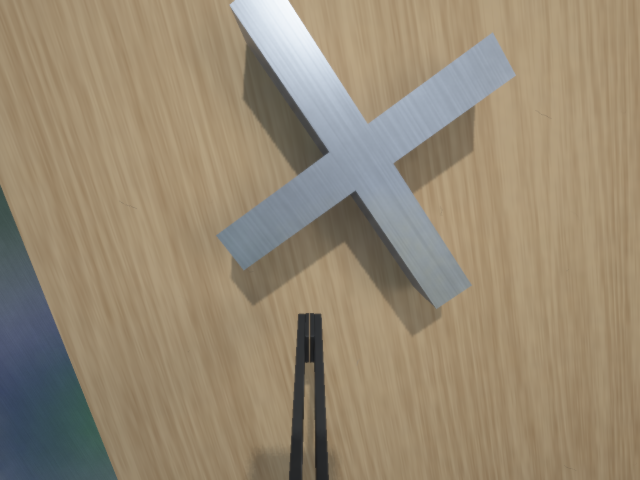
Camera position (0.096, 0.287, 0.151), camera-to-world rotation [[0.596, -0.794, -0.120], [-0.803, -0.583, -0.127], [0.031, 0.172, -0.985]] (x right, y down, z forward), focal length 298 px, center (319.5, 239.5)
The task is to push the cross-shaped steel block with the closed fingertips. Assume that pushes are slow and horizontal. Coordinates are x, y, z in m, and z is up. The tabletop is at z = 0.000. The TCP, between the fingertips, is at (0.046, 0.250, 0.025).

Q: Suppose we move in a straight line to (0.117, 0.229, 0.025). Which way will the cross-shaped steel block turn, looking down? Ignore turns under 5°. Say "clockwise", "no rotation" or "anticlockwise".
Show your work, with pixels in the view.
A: The push goes from (309, 325) to (447, 227).
In the view, it goes mostly right.
The center of mass is at (356, 161). Projected to the push's height, it's at (359, 158).
The push's line passes below the center of mass.
Pushing right, below the center of mass, turns it counterclockwise.
Answer: anticlockwise
